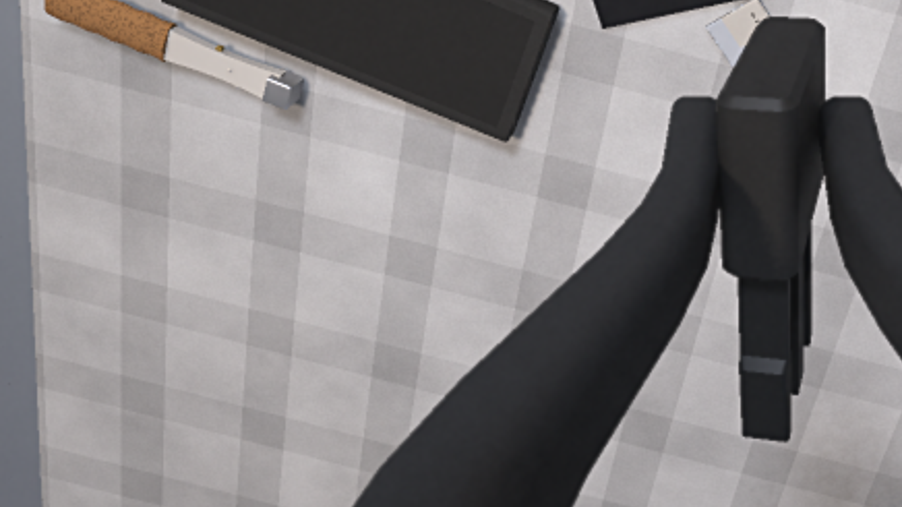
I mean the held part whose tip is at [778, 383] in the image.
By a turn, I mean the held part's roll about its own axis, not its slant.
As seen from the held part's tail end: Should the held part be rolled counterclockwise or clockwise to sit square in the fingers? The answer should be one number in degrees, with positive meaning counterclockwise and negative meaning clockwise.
11
